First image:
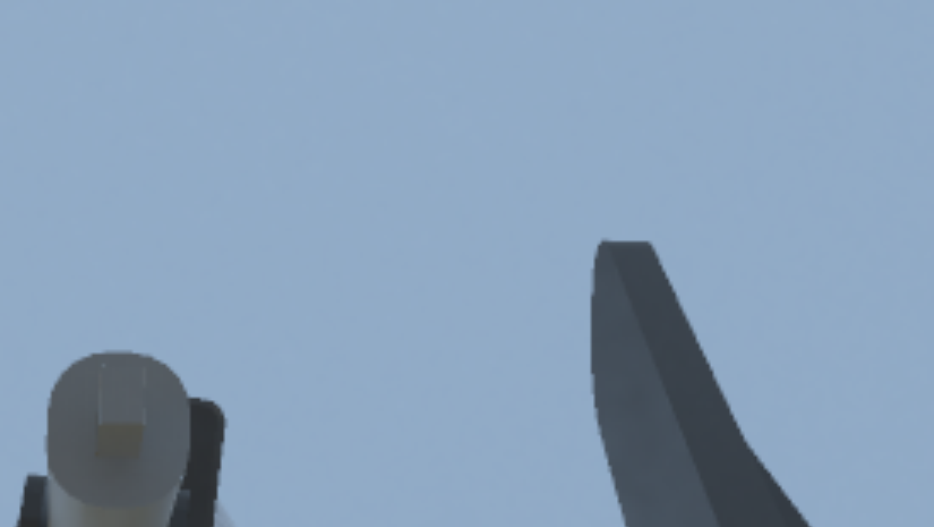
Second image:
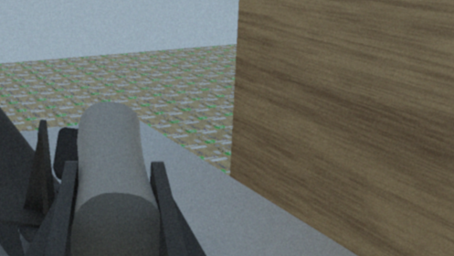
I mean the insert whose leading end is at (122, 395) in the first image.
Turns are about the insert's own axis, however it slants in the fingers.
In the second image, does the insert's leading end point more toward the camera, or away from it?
Away
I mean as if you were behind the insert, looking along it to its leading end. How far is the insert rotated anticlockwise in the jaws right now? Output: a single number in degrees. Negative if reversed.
-5
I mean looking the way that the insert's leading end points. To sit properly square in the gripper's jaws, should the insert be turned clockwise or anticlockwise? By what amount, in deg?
5° anticlockwise
